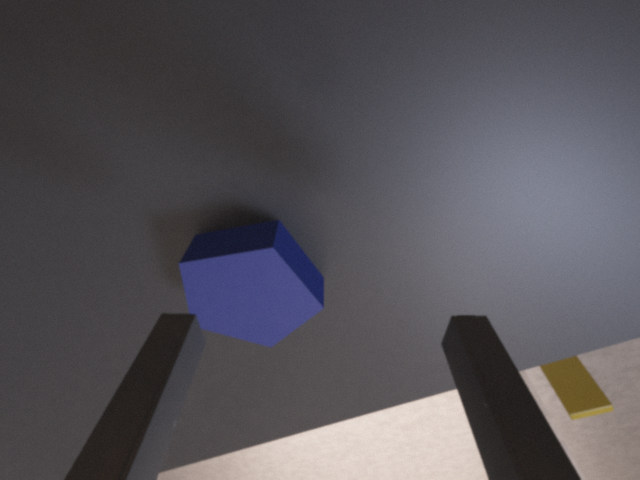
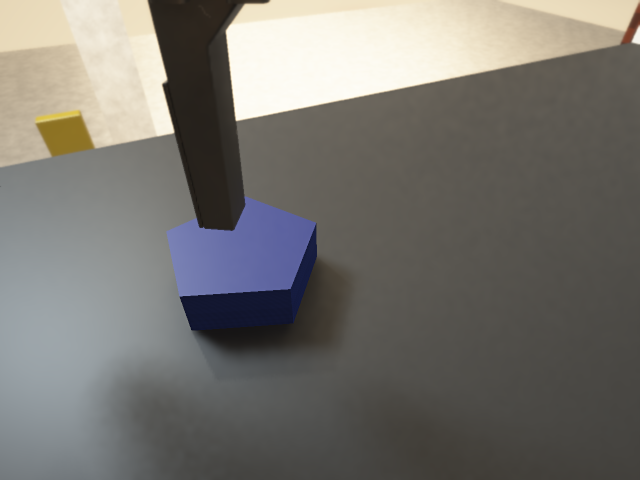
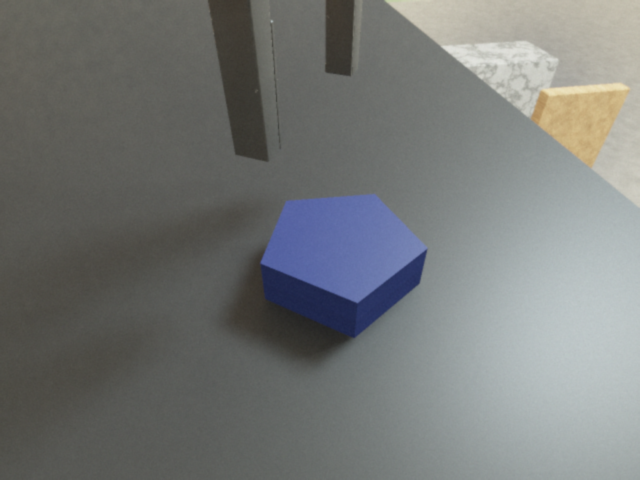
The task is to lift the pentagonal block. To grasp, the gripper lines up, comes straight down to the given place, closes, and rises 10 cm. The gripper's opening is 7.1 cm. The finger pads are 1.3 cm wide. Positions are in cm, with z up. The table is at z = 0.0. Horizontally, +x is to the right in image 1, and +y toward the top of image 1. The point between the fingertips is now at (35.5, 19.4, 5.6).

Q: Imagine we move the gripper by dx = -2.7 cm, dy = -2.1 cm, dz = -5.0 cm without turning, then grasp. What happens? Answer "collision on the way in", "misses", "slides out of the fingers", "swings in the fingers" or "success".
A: success

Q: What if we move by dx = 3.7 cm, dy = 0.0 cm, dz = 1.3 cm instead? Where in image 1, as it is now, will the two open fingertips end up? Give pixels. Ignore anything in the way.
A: (329, 369) and (607, 371)
